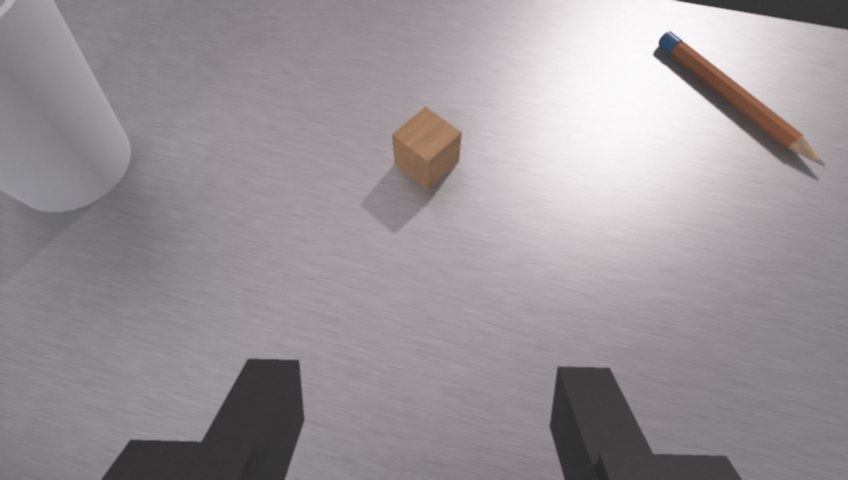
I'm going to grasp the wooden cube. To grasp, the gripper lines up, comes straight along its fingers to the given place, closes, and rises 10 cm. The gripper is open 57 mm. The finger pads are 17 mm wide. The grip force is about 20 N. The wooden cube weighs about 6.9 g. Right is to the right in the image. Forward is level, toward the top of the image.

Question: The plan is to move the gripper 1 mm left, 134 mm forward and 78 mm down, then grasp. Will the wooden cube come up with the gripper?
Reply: Yes
